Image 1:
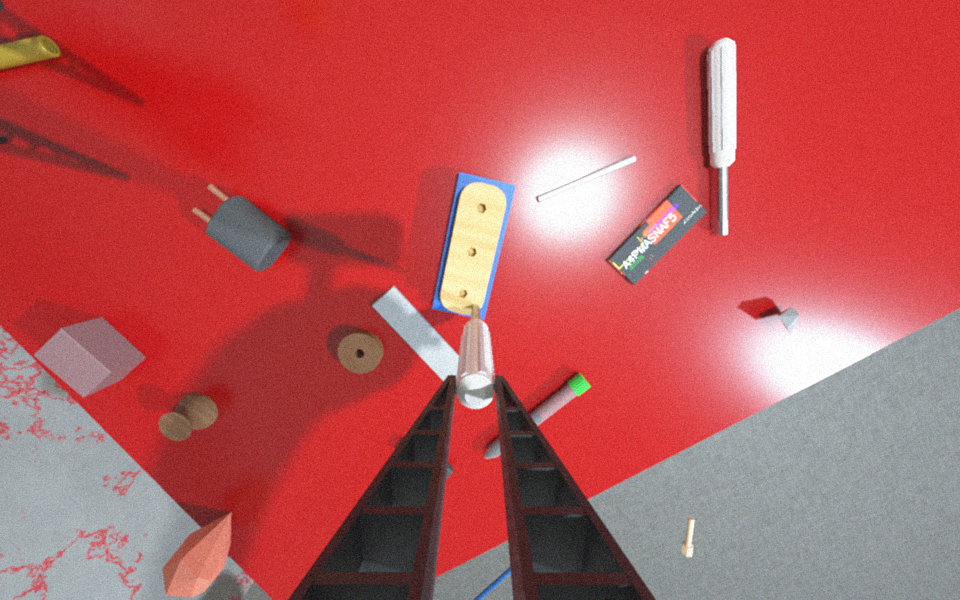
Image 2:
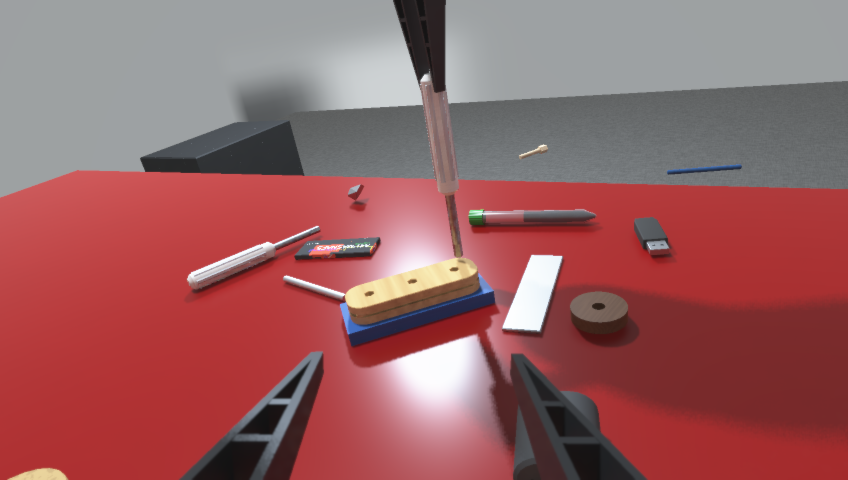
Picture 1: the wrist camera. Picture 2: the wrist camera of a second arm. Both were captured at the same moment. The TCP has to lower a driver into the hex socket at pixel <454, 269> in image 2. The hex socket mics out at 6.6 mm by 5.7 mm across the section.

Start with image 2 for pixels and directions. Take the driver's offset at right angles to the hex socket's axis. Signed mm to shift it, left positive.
4.4 mm
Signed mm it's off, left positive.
-4.4 mm
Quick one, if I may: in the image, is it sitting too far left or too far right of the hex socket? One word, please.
right
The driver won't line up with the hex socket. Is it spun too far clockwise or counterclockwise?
It's spun 11.9° too far counterclockwise.
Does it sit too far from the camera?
Yes.
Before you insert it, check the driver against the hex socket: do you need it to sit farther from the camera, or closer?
Closer
